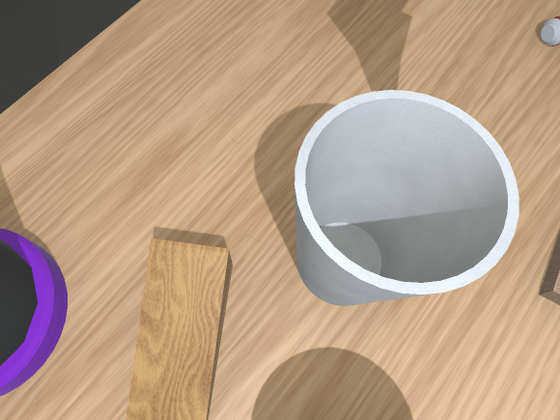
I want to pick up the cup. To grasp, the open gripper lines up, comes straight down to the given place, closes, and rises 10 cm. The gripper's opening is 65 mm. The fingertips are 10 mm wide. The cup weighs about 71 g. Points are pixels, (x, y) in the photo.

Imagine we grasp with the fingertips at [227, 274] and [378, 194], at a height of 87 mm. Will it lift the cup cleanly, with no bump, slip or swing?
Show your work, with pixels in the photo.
Way in: clear.
The fingers overlap it by 24 mm from their tips.
Width at the pads: 7 mm
Once gripped, the pads press on it about 10° from head-on.
Weight: about 71 g
Center of mass: [363, 233], 33 mm horizontally from the middle of where it's gripped
The pads can hold that.
Answer: Yes
